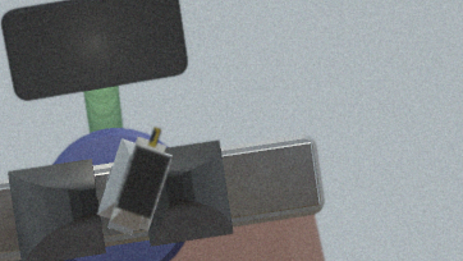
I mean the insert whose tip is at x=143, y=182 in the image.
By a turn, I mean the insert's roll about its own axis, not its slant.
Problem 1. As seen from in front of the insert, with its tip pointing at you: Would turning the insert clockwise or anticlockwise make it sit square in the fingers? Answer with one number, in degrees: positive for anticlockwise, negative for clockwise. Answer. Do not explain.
+27

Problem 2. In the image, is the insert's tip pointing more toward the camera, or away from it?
toward

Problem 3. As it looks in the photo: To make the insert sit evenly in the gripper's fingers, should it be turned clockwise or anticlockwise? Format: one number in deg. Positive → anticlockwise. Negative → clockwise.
+27
